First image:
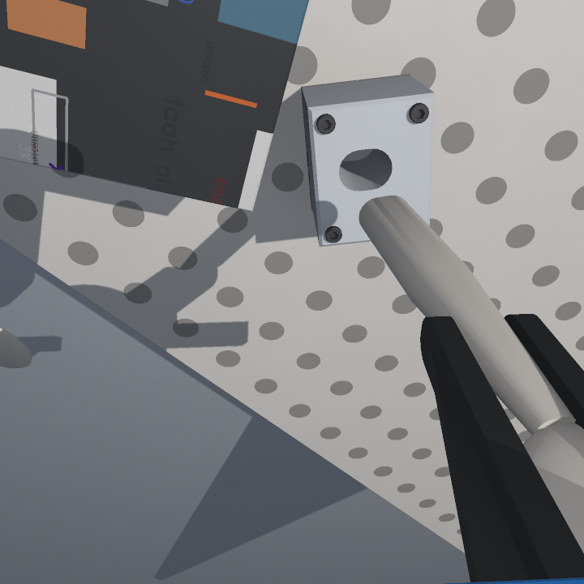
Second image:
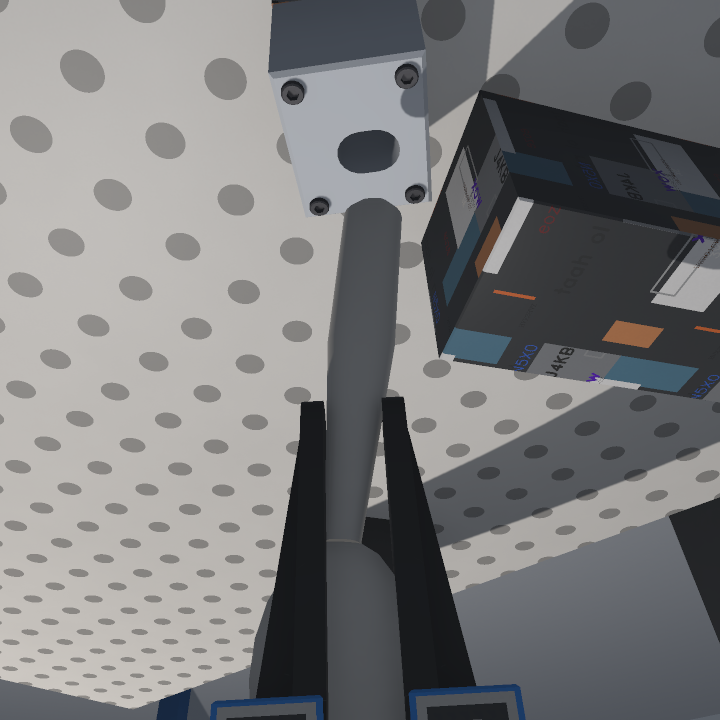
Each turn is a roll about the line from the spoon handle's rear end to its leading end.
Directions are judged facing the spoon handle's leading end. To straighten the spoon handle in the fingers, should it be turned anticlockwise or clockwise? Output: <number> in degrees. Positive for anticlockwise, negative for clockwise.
5
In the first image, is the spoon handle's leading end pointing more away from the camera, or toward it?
Away
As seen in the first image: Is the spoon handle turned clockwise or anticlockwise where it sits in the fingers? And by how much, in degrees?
5° anticlockwise
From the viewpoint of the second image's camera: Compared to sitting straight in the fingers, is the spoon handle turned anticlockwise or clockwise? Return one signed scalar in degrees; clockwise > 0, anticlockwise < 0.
-5
